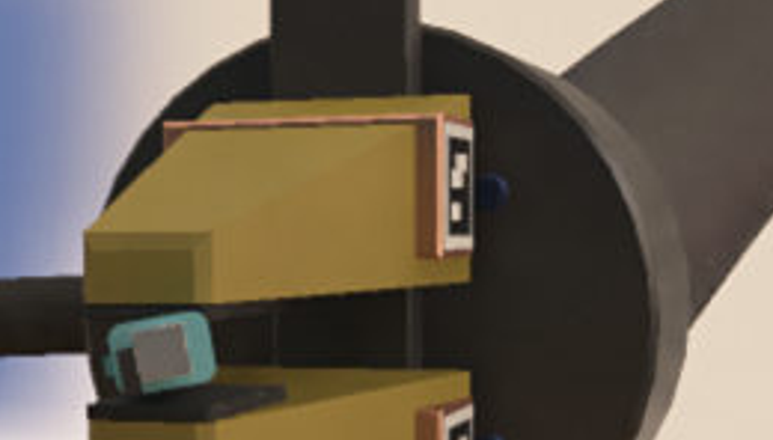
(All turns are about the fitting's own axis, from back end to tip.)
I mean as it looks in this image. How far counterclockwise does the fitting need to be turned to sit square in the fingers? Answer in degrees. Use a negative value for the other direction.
-9.4
